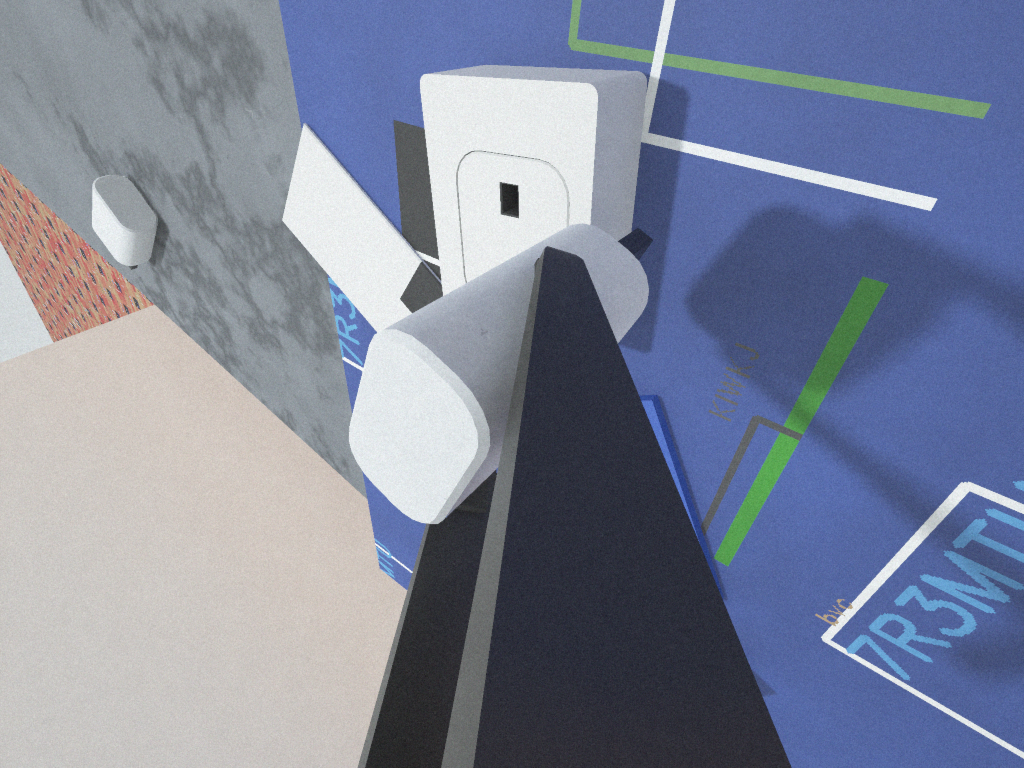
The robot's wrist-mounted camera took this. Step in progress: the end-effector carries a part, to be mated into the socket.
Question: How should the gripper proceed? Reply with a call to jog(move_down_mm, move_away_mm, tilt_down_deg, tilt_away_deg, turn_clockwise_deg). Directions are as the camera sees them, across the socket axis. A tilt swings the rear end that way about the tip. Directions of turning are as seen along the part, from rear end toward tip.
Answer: jog(-20.8, 26.9, 0, 0, -28)
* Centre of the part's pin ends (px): (612, 283)
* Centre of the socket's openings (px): (510, 242)
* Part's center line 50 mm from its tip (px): (464, 396)
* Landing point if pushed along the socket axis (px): (629, 269)
